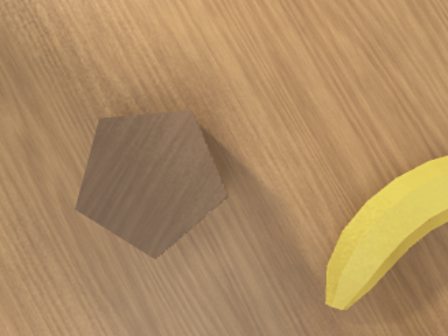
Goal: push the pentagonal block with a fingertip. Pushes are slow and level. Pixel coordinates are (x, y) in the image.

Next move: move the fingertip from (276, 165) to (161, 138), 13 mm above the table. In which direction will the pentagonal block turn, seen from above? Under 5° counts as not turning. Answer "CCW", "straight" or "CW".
CCW

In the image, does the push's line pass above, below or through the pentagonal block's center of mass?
Above it
